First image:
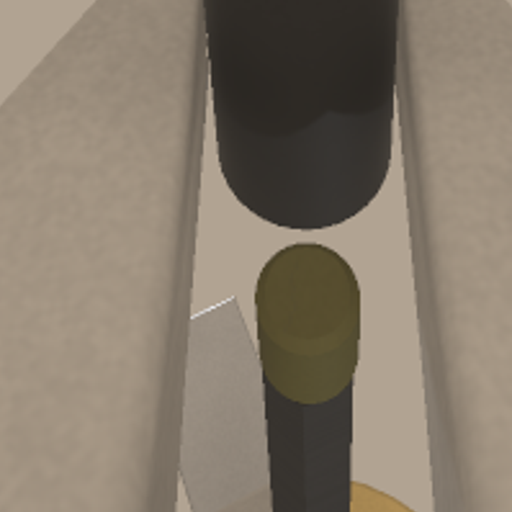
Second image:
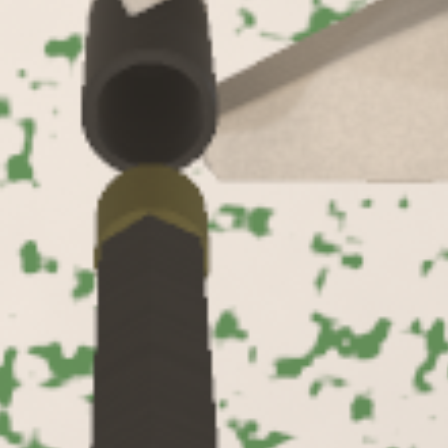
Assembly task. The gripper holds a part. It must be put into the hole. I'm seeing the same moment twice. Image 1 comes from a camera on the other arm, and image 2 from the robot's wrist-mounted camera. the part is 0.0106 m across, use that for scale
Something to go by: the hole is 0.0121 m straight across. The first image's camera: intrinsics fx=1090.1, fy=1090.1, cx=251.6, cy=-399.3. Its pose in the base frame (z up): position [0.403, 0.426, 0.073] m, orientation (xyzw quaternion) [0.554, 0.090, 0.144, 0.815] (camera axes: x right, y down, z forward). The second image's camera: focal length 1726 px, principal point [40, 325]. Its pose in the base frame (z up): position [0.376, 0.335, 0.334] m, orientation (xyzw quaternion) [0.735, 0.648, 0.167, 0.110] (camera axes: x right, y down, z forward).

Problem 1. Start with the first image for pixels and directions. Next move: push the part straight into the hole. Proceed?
Yes. It's lined up and straight, so slide it straight in.
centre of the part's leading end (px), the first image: [307, 291]
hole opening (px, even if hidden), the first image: [304, 144]
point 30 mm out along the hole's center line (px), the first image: [308, 314]
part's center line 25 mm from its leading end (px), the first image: [310, 405]
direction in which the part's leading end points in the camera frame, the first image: [-0.04, -0.85, -0.53]
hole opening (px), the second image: [149, 115]
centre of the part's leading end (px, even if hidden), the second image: [151, 211]
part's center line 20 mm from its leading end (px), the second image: [153, 306]
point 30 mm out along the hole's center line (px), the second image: [151, 231]
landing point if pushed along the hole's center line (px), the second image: [149, 115]
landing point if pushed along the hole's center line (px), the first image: [304, 144]
